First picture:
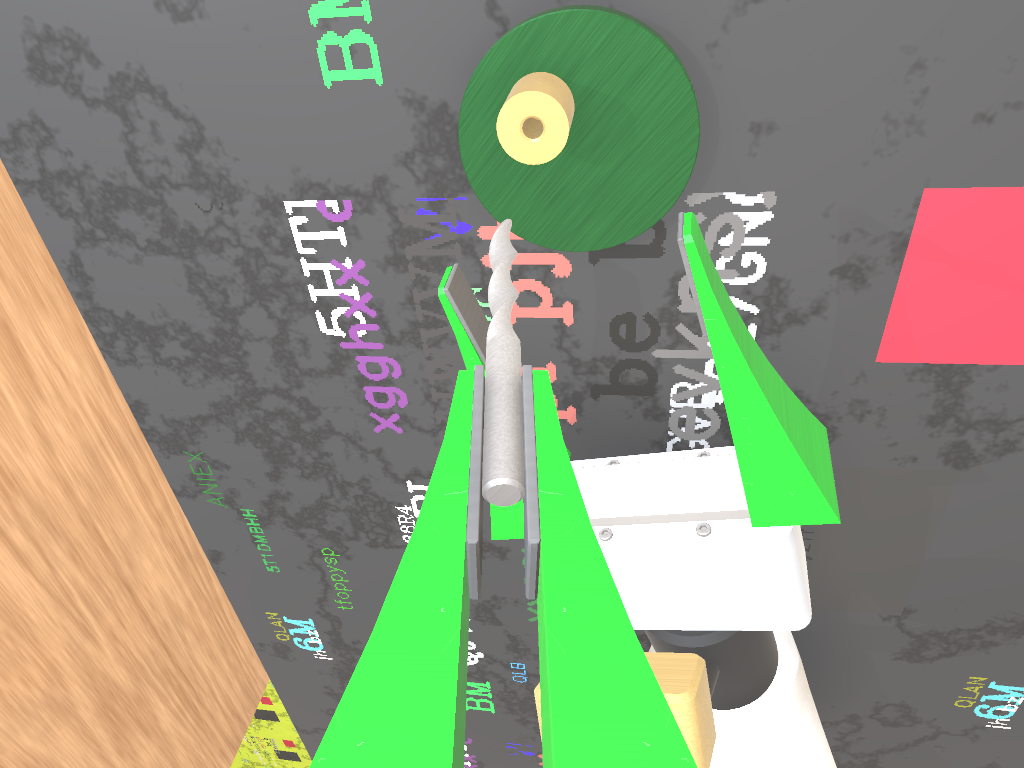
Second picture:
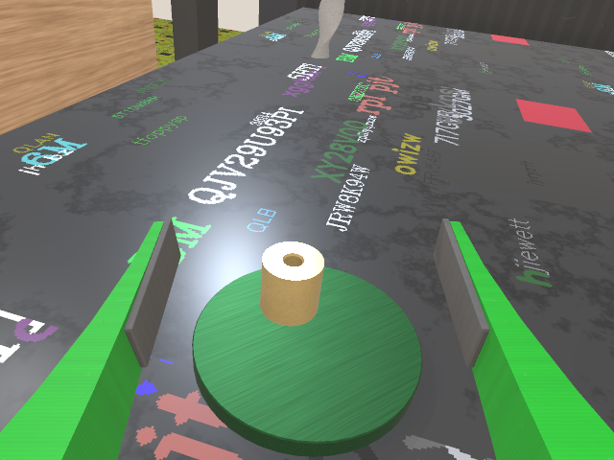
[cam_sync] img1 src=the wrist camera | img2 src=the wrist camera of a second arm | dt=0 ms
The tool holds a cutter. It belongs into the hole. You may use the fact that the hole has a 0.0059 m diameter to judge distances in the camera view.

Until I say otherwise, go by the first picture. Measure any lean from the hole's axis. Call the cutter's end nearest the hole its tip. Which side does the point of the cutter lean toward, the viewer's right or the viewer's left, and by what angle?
The viewer's left, 9.6°
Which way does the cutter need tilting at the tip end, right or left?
Right
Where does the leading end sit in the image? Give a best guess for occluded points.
(503, 229)
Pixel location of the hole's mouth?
(532, 129)
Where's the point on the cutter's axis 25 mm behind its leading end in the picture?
(503, 298)
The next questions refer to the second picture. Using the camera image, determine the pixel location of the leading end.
(320, 56)
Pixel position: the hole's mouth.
(293, 259)
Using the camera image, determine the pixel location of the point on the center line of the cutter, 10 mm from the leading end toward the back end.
(330, 13)
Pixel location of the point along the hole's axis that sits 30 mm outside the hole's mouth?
(301, 177)
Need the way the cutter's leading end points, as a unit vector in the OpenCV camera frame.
[-0.22, 0.74, 0.64]
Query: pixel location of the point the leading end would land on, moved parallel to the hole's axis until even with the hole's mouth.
(298, 262)
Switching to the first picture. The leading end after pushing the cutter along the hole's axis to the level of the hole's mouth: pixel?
(539, 130)
